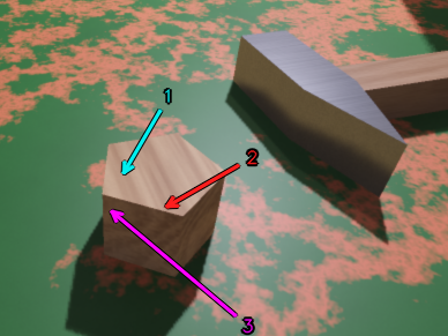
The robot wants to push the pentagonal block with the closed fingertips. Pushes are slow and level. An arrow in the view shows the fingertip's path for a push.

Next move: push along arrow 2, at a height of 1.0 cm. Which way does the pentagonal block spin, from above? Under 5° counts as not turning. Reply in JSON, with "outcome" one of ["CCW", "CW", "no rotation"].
{"outcome": "no rotation"}
